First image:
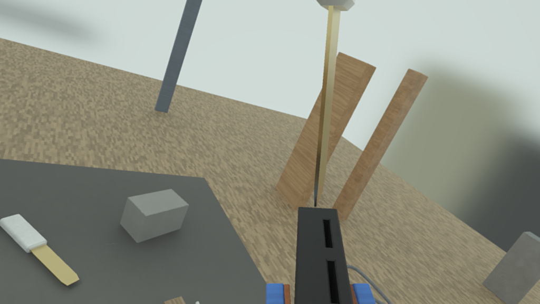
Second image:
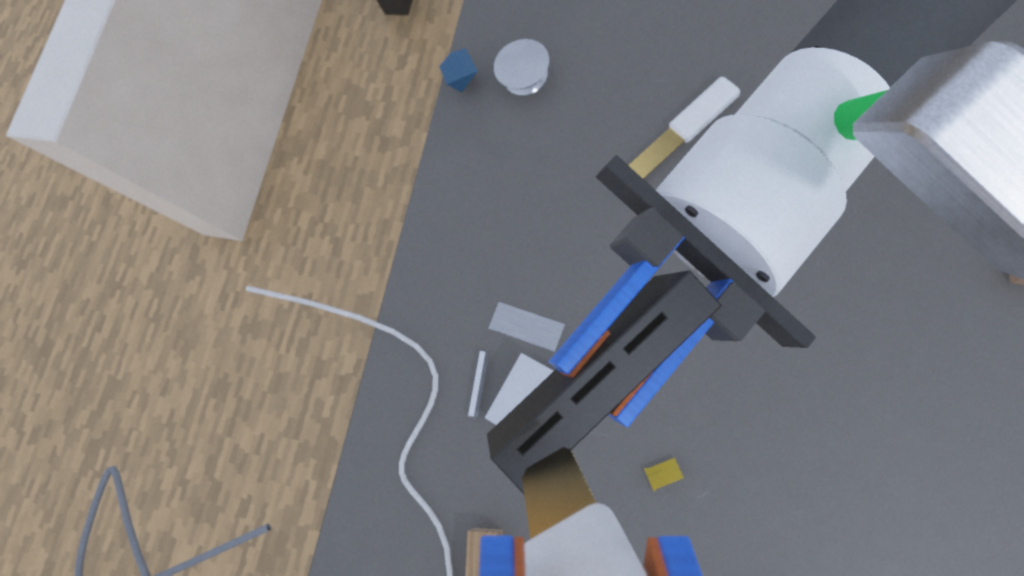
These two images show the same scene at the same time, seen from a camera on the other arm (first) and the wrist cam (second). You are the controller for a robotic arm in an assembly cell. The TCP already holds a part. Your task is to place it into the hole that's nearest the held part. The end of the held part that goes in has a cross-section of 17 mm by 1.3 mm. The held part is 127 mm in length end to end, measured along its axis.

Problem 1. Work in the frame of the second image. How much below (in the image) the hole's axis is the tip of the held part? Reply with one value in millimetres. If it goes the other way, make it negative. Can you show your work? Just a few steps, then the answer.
Leading end at (545, 458), hole at (540, 433)
Gap along the axis ≈ 12.2 mm
Pushed straight in, it lands at (540, 449)
Its miss has a component of 15.8 px down in the image
Scale that way ≈ 2.99 px/mm
Offset = 15.8 / 2.99 = 5.3 mm
Answer: 5.3
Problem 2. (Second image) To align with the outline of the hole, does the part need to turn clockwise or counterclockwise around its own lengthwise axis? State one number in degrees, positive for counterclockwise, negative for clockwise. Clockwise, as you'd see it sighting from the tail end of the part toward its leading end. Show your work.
Across its leading end, its midline runs from (527, 468) to (563, 447)
Matched to the hole, that would run from (529, 472) to (560, 443)
So it's rolled about 13° clockwise
Answer: 13
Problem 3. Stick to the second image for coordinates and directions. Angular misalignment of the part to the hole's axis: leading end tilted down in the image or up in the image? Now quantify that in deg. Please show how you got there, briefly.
Leading end at (545, 458)
50 mm back along its center line: (561, 514)
If it were straight, that would be at (572, 510)
The difference has a component of 4.1 px down in the image
At about 4.28 px/mm, that's 4.1 / 4.28 = 1.0 mm
Its tail end leans asin(1.0 / 50) = 1° that way, so its leading end points up in the image
Answer: Up, 1°
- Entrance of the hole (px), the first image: (327, 231)
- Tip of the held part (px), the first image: (318, 198)
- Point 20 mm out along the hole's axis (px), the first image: (331, 185)
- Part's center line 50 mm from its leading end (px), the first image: (330, 62)
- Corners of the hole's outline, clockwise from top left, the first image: (323, 218), (329, 218), (332, 247), (326, 246)
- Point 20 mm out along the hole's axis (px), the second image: (547, 447)
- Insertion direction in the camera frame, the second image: [-0.07, 0.03, 1.00]
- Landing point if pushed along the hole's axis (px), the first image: (316, 226)
